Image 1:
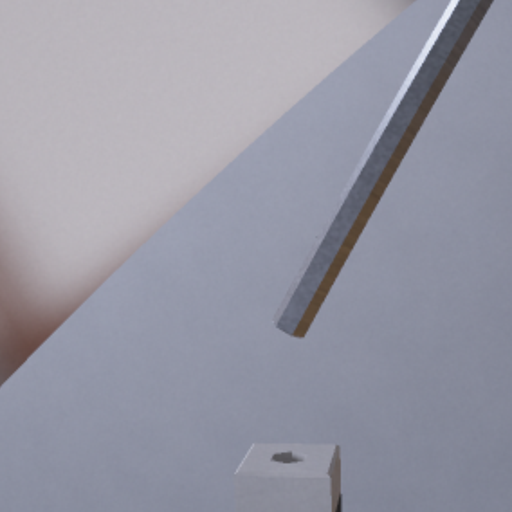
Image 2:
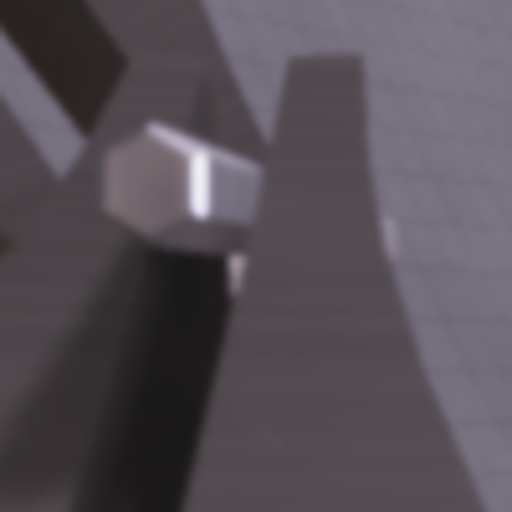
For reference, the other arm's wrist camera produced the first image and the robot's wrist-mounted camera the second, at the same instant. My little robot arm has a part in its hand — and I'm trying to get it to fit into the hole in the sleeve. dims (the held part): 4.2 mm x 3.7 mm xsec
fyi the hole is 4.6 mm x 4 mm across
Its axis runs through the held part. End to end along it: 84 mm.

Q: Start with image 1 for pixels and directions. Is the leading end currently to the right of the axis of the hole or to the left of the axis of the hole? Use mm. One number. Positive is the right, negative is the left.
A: 0
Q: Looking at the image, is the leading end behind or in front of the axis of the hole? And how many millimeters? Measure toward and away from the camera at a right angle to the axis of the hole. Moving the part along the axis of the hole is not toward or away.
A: 2 mm behind
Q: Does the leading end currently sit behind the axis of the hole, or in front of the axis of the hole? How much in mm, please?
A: 2 mm behind
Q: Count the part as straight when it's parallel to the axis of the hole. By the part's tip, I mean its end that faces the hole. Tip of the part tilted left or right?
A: Left
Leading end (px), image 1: (286, 330)
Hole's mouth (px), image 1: (289, 457)
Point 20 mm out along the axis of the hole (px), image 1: (284, 285)
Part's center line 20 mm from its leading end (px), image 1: (371, 177)
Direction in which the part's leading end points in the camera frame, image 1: [-0.49, 0.87, 0.07]
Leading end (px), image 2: (370, 240)
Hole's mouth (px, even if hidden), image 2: (293, 283)
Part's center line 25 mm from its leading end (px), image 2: (332, 231)
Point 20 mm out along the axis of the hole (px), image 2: (374, 189)
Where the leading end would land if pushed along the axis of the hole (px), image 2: (312, 305)
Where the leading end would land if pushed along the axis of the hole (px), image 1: (290, 451)
